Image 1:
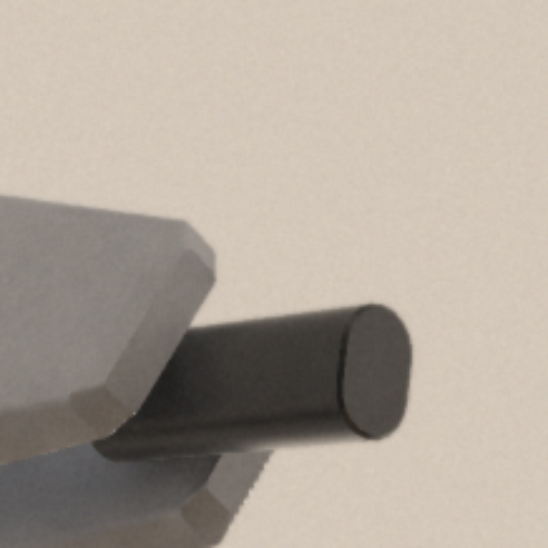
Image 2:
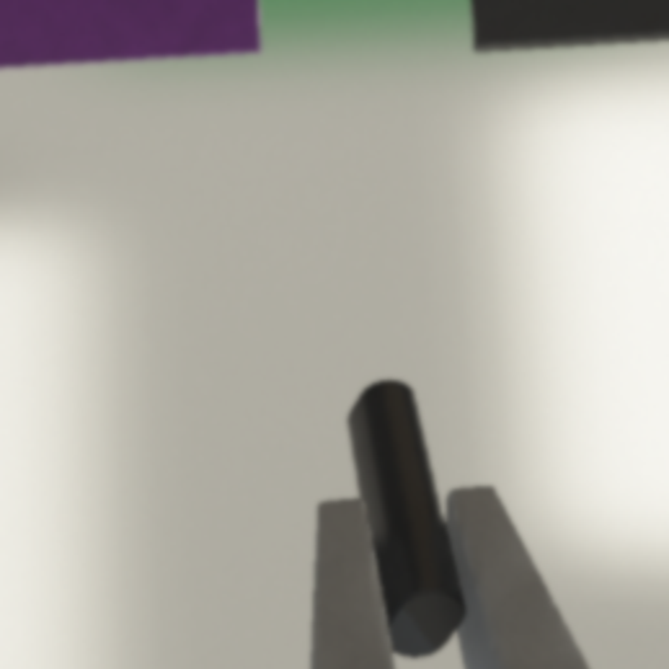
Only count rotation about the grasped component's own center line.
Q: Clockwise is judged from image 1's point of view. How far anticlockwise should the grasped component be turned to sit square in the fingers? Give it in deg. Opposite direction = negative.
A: -28
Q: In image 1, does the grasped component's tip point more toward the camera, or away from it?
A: toward
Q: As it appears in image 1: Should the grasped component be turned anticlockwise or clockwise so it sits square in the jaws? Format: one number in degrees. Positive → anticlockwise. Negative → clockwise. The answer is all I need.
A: -28
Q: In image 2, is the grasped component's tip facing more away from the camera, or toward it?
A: away
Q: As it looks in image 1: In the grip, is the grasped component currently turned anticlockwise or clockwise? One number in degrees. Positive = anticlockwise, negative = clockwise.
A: 28
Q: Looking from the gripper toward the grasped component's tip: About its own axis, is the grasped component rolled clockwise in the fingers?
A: yes
